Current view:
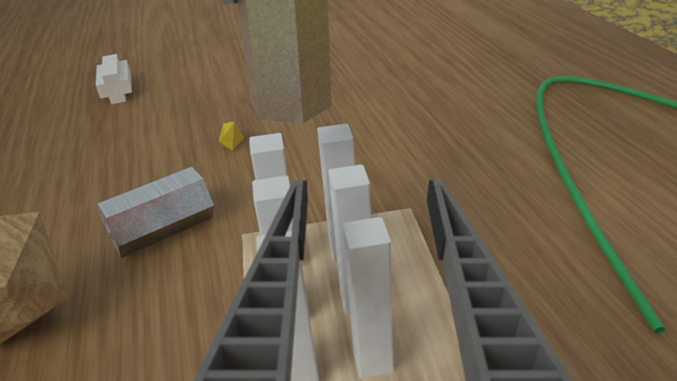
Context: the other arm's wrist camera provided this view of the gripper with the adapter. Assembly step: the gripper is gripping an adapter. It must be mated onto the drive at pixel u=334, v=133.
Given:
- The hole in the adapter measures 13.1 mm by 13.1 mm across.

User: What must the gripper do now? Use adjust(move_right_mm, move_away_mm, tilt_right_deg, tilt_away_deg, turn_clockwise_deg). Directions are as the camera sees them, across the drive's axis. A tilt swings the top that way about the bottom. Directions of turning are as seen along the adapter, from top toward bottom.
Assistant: adjust(15.1, 16.5, -2, 1, 11)
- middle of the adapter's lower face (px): [290, 104]
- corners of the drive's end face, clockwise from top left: [316, 127], [348, 123], [353, 138], [321, 143]
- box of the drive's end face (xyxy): [316, 123, 353, 143]
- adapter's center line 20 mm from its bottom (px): [286, 50]
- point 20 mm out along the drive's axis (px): [331, 86]
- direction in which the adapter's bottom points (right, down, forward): [0.03, 0.80, 0.60]
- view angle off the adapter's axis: 62°
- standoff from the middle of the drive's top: 23 mm
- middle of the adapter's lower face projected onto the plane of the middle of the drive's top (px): [297, 159]
